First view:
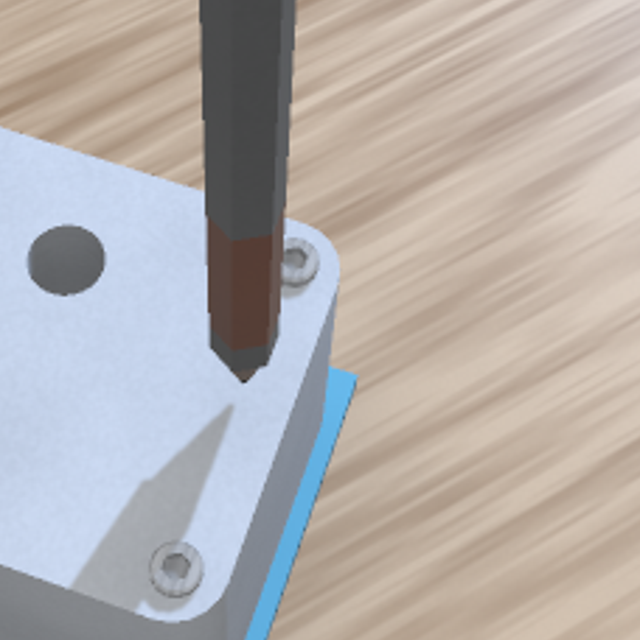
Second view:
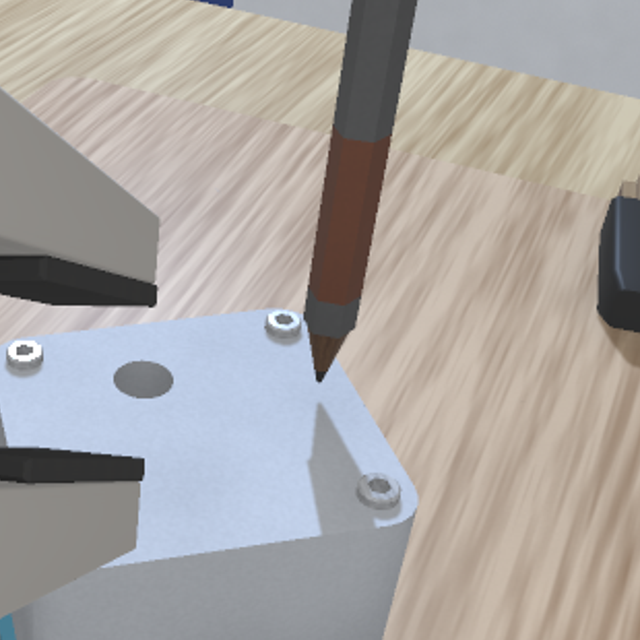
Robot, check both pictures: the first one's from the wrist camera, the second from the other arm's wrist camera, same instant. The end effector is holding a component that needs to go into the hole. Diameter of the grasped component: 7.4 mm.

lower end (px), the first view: (243, 380)
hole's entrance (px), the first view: (66, 260)
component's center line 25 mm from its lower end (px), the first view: (244, 282)
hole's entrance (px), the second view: (143, 379)
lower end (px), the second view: (319, 381)
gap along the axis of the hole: 2.2 mm
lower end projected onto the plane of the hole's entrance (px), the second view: (317, 392)
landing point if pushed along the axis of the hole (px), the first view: (243, 388)
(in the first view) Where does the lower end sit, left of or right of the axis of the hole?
right
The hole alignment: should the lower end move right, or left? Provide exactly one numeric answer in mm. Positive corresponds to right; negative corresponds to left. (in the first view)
-18.5
